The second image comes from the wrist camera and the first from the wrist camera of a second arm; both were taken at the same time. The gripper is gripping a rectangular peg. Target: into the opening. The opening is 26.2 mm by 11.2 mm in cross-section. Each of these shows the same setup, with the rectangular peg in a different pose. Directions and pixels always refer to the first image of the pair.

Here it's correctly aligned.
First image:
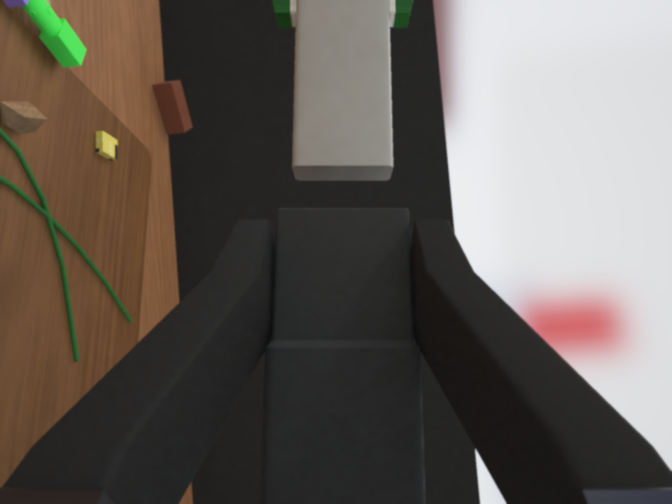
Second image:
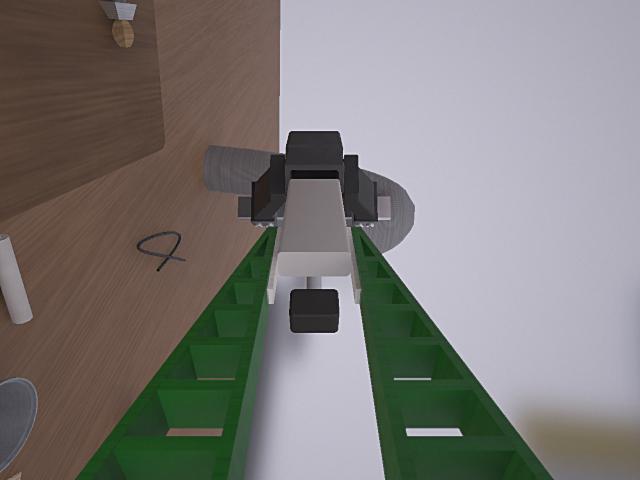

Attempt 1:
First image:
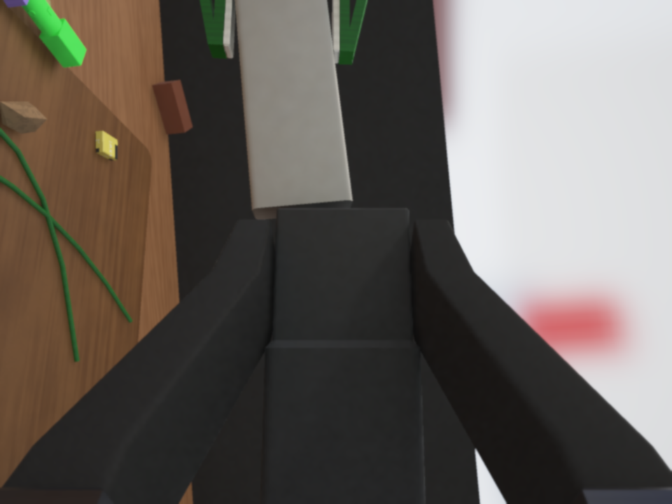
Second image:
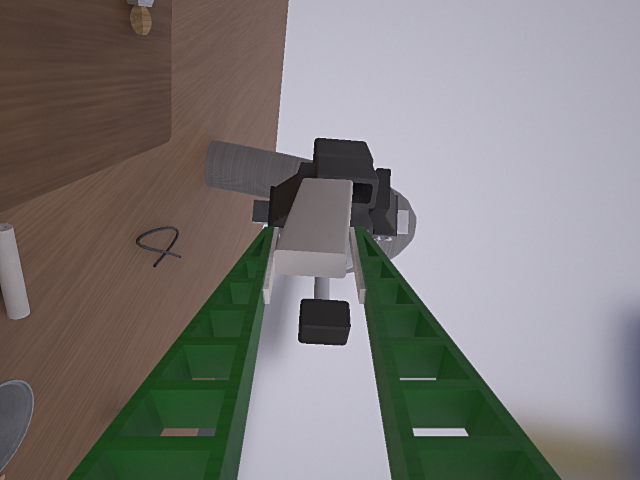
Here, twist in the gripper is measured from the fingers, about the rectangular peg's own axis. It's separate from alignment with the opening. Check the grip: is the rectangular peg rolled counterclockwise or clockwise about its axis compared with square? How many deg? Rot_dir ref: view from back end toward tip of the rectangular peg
0°

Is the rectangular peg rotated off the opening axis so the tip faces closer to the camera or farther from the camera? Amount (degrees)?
0°

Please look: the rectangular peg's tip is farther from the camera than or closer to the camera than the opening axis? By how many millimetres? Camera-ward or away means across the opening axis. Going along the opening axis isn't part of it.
farther, 2.9 mm

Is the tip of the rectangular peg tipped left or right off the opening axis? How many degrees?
right, 7°

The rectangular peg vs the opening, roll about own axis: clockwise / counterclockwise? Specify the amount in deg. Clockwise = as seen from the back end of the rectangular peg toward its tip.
counterclockwise, 4°
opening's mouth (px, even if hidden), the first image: (342, 217)
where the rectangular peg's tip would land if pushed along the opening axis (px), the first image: (302, 220)
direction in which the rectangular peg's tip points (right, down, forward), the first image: [0.12, 0.98, -0.19]
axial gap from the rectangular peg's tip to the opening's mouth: 2.7 mm

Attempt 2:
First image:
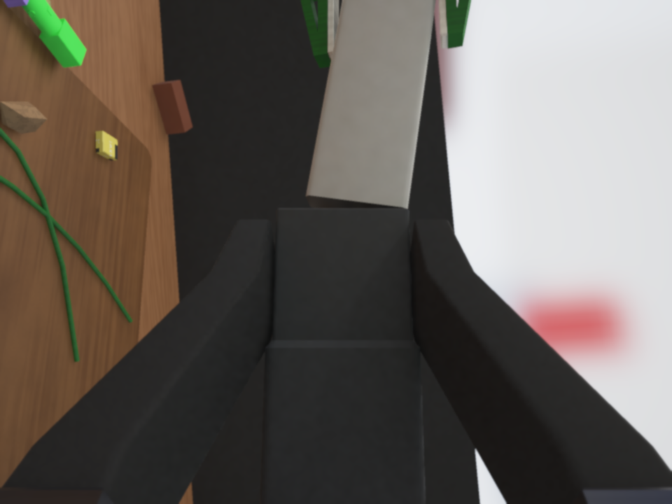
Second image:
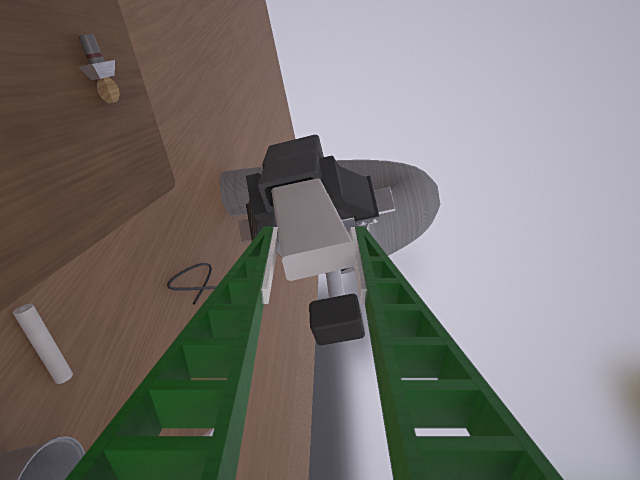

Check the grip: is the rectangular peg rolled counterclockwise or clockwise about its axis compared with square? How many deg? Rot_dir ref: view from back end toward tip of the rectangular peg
counterclockwise, 10°

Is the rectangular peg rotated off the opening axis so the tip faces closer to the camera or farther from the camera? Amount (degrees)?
0°

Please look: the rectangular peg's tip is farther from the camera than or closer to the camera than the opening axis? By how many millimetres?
closer, 0.1 mm

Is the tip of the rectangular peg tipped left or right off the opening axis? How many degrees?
left, 9°

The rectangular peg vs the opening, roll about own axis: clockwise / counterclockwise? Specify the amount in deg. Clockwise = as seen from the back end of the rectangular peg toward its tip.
clockwise, 4°
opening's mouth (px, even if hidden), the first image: (342, 217)
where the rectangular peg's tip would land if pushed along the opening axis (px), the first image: (356, 217)
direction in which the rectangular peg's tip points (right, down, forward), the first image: [-0.16, 0.97, -0.20]
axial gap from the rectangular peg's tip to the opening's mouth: 2.5 mm
